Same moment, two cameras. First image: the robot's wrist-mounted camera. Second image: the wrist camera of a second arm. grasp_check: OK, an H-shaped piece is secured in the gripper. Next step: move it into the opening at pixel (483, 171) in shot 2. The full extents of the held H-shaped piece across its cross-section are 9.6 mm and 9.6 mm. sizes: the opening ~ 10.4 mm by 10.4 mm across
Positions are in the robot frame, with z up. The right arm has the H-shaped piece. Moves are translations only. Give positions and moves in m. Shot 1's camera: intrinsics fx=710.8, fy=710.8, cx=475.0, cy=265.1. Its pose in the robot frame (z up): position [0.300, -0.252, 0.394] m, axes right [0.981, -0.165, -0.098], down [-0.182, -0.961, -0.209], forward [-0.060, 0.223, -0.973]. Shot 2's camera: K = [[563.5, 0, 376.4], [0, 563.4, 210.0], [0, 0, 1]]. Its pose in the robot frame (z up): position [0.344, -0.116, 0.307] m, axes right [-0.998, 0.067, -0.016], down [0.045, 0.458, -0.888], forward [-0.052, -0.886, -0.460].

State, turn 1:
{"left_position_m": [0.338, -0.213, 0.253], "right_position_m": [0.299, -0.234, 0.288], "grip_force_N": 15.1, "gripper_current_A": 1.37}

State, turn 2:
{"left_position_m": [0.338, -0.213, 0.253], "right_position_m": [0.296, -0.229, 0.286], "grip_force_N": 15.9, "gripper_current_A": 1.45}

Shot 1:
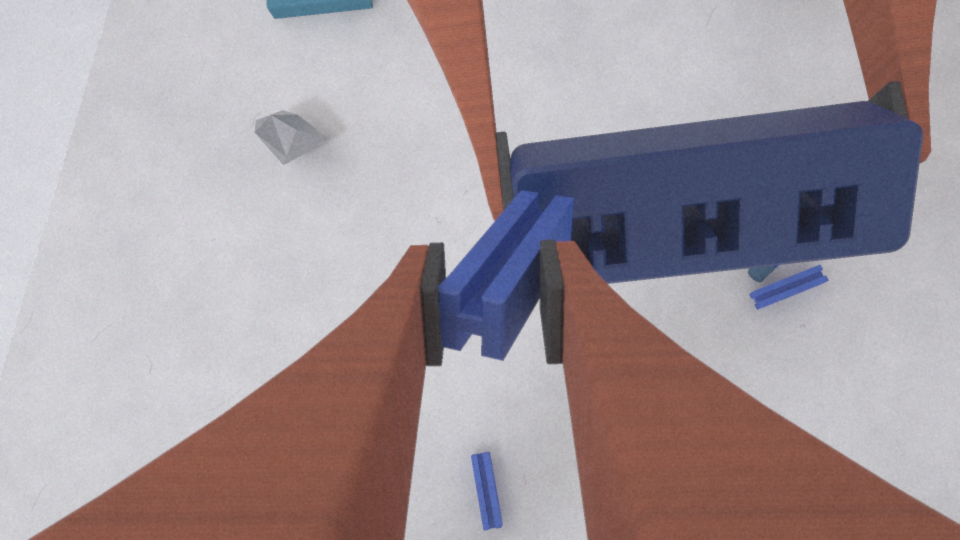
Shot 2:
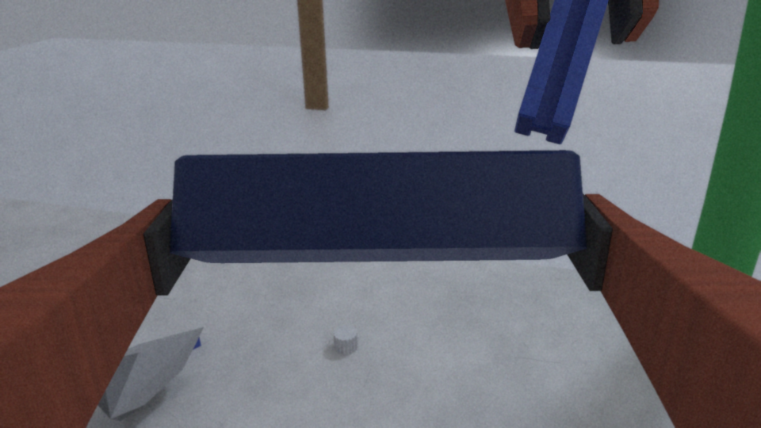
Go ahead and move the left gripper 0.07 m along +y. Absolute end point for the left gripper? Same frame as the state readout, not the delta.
[0.338, -0.143, 0.253]
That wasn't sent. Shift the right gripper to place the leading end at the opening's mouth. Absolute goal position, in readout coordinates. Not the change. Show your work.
Now at [0.296, -0.229, 0.286]
Move by [0.009, -0.004, -0.010]
x: 0.296 + 0.009 = 0.305
y: -0.229 - 0.004 = -0.233
z: 0.286 - 0.010 = 0.276
Answer: [0.305, -0.233, 0.276]
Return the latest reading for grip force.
15.9 N
